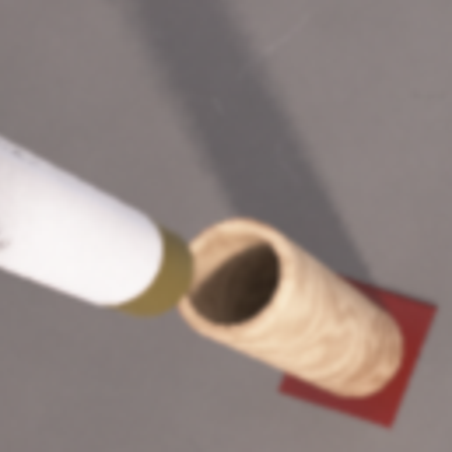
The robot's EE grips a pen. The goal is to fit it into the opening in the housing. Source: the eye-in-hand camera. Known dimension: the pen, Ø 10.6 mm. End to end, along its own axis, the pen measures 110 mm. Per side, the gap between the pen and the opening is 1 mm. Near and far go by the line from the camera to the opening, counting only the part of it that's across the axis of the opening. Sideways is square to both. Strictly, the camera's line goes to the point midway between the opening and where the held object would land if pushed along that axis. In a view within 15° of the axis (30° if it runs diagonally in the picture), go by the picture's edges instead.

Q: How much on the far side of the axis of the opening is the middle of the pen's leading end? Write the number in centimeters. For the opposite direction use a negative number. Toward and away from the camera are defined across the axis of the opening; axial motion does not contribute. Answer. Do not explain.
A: +0.32

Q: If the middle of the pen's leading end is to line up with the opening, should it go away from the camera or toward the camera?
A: toward

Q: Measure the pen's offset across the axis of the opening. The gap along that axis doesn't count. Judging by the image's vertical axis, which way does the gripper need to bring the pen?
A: Up

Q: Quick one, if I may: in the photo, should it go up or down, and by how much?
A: Up, 4.1 mm

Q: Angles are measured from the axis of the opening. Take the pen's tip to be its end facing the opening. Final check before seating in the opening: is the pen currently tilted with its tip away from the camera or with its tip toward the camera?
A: It is tilted with its tip 3° toward the camera.

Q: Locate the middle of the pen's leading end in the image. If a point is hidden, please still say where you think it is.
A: [154, 274]

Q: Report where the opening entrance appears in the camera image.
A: [233, 277]

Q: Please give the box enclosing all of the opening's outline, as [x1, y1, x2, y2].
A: [184, 229, 282, 326]

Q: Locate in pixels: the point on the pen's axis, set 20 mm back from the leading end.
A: [78, 239]

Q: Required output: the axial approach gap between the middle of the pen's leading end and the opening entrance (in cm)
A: 1.44

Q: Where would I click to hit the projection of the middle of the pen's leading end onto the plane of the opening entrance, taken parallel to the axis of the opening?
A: [194, 294]

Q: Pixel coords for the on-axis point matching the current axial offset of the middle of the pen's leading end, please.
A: [196, 255]

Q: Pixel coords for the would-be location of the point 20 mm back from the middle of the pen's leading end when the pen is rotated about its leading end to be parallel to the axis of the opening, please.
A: [87, 239]
